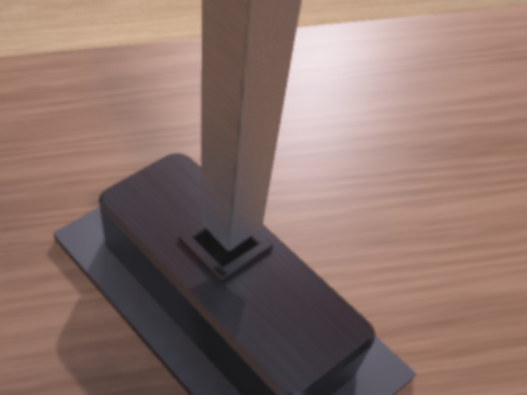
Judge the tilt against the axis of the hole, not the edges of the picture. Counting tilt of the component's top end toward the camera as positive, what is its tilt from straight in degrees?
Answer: 8°
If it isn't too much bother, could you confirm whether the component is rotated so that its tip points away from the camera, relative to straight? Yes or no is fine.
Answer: Yes
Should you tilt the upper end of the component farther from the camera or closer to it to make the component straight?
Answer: farther
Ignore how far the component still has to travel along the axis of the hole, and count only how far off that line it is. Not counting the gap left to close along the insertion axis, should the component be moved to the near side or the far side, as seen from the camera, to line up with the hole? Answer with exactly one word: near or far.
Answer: far
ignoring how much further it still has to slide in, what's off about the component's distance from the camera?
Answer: it's too close
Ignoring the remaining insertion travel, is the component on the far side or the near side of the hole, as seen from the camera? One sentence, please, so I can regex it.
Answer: It is on the near side.
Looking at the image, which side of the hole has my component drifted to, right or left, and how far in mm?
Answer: Right, 1 mm
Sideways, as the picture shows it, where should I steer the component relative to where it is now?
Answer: Further left
